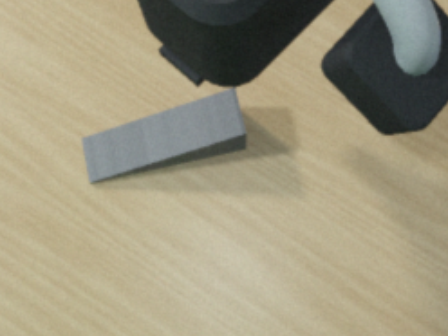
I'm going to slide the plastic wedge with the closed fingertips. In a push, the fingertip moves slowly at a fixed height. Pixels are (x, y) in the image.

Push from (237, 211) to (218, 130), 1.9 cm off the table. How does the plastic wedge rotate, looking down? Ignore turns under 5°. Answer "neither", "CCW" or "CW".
CCW
